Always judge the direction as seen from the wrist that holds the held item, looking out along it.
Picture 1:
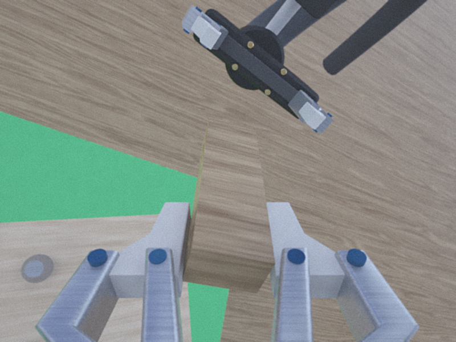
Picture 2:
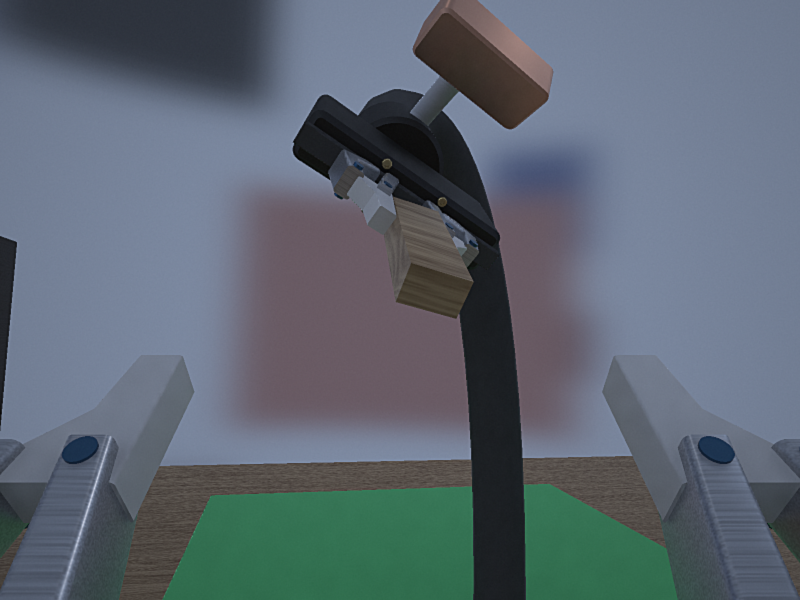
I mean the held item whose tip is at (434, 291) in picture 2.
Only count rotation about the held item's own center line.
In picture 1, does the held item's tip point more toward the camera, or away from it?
Away
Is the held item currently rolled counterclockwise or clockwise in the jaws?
Clockwise
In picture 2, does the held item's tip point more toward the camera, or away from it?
Toward
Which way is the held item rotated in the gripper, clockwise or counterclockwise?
Clockwise
